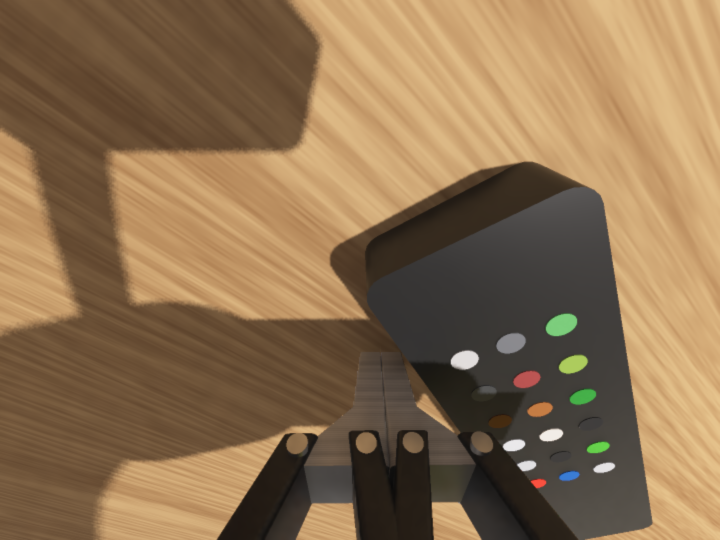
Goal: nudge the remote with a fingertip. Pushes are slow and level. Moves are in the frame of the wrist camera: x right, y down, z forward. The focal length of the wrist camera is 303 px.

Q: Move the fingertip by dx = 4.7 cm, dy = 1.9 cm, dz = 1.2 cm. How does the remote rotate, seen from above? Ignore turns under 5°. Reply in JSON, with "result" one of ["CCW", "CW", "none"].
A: {"result": "CW"}
